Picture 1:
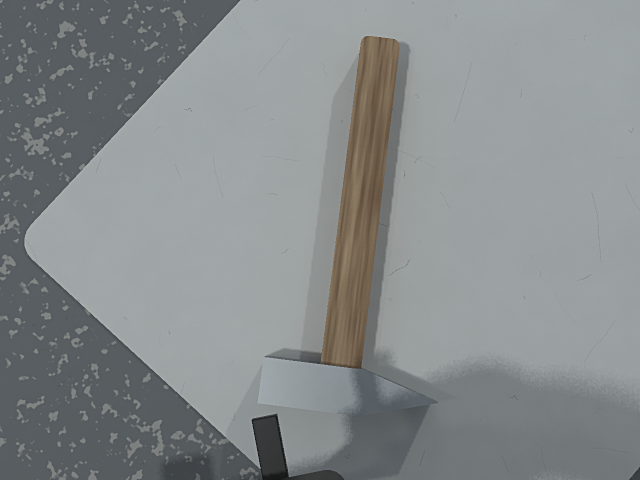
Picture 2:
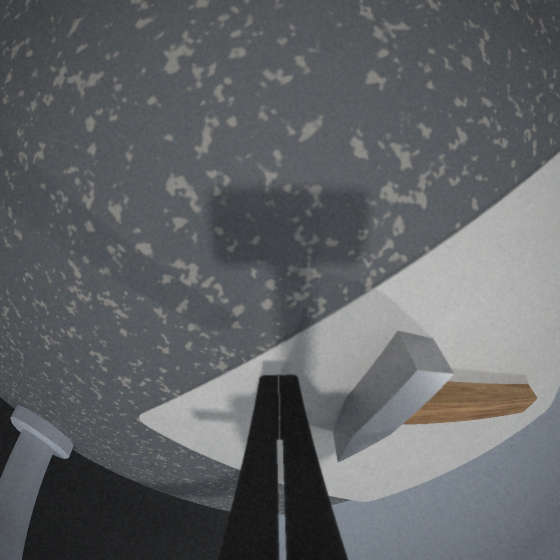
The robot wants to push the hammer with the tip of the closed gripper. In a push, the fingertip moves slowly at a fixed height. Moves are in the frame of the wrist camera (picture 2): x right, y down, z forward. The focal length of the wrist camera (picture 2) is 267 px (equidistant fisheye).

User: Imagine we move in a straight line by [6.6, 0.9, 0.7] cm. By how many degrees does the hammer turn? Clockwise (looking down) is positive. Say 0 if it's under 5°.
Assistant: 27

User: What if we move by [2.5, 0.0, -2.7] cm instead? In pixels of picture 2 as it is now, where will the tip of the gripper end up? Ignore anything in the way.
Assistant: [354, 402]

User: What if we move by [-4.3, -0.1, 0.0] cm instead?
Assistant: [181, 371]
